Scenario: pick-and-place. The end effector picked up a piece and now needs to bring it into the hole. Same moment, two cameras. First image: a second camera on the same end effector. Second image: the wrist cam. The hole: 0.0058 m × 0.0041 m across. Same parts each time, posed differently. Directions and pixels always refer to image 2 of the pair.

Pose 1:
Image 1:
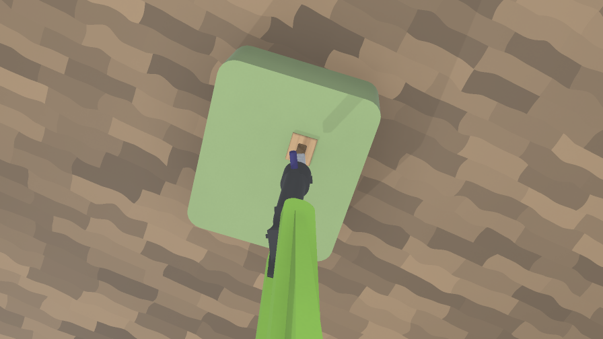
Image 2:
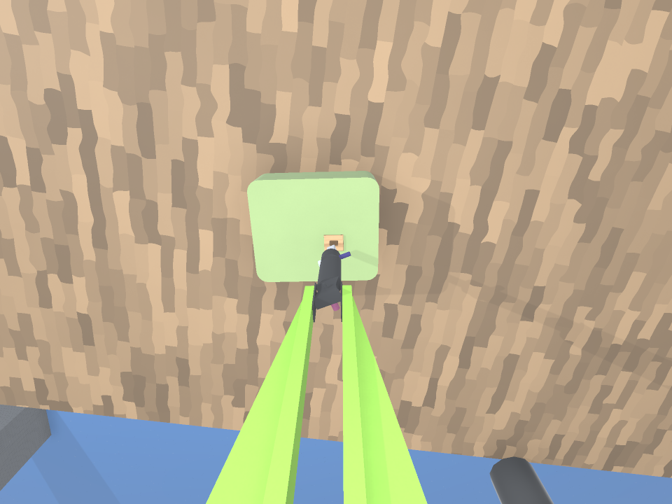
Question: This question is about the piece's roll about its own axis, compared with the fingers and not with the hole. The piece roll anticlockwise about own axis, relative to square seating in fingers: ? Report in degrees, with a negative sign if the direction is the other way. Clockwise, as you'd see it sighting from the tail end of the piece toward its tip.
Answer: 21
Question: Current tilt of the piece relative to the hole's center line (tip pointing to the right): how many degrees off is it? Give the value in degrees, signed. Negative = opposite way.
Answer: 0
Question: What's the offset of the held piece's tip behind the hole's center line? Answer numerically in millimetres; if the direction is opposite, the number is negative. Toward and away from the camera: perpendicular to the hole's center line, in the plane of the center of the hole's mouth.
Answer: 1.2
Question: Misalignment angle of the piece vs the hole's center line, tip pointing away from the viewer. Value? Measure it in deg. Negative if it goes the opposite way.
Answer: 0
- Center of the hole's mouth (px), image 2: (333, 243)
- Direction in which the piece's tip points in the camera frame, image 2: [0.01, -0.36, 0.93]

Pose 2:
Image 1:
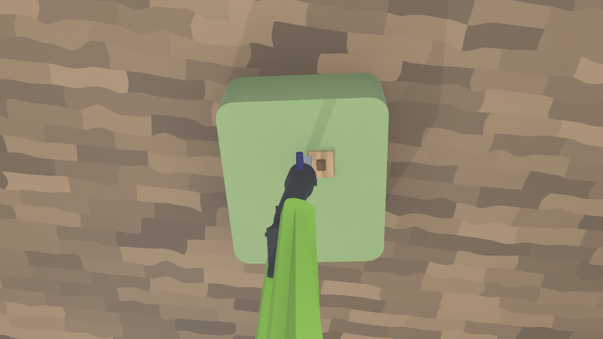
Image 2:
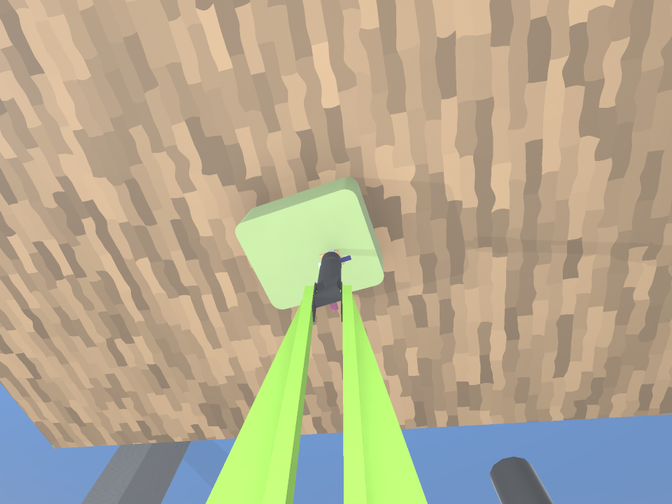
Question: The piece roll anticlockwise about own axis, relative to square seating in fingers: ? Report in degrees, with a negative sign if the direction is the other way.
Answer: 17
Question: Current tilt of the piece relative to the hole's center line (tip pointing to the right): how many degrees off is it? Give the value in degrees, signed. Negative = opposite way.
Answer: -2
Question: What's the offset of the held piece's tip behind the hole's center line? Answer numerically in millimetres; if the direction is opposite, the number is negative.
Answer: -6.2
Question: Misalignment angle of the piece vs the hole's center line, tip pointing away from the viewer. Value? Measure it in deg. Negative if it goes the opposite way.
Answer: 9
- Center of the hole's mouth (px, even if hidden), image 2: (331, 260)
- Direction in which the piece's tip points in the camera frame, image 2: [0.02, -0.31, 0.95]
